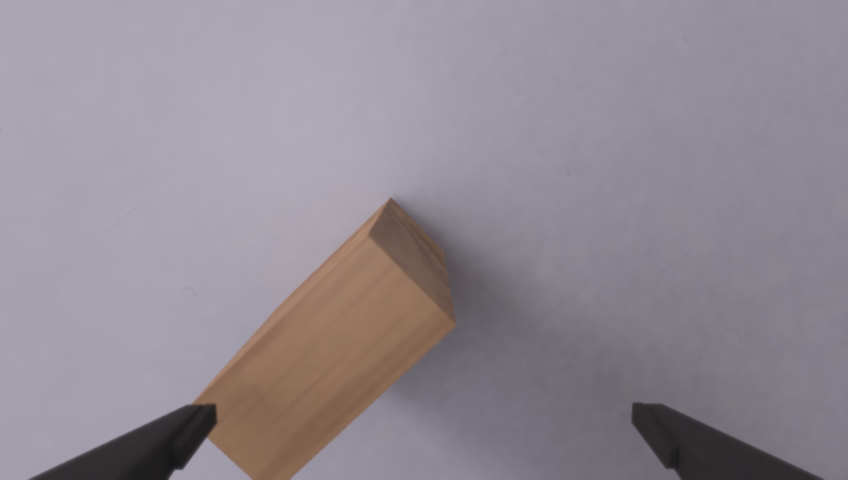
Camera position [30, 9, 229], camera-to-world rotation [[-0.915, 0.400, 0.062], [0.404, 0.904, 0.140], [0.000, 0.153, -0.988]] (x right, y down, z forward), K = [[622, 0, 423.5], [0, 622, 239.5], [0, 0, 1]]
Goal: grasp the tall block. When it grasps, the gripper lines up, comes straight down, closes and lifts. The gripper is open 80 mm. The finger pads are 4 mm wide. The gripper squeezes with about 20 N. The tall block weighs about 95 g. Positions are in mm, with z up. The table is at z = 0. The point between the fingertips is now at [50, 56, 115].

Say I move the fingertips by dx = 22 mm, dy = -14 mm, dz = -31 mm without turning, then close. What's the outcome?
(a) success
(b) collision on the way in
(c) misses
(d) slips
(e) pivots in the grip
a
